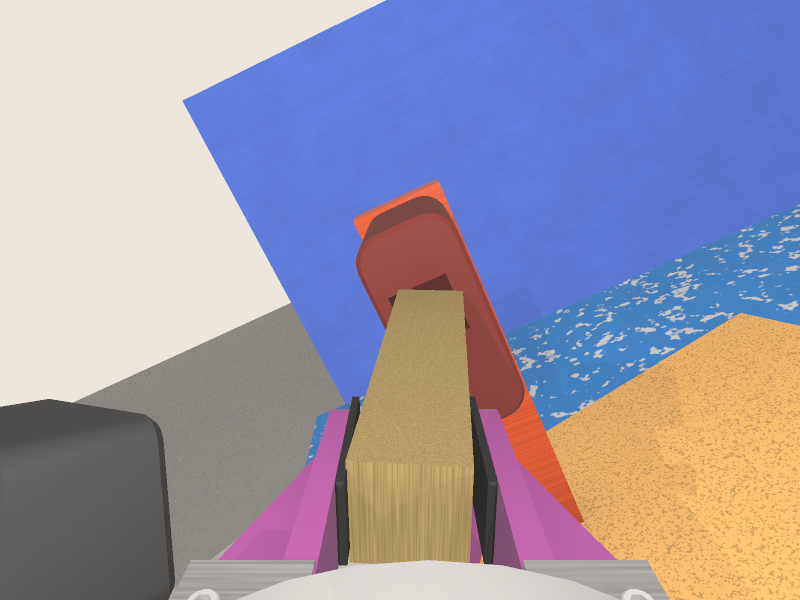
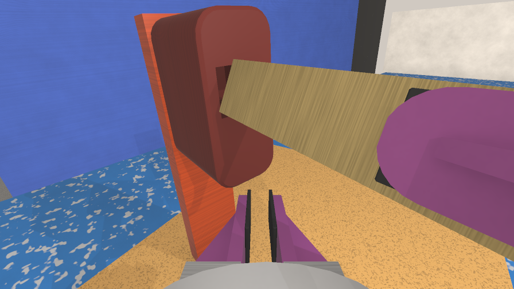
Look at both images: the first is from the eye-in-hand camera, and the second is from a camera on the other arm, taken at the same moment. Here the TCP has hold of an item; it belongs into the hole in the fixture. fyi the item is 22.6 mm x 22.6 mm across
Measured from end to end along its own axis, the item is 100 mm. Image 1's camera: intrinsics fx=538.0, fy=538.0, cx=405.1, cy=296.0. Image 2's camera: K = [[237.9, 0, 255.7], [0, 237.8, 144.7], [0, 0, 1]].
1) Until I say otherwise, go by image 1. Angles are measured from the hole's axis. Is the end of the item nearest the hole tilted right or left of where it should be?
right
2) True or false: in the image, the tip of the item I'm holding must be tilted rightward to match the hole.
False
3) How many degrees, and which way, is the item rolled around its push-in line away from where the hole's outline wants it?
24° clockwise.
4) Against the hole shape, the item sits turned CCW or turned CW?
CW
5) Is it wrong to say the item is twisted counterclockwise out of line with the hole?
Yes
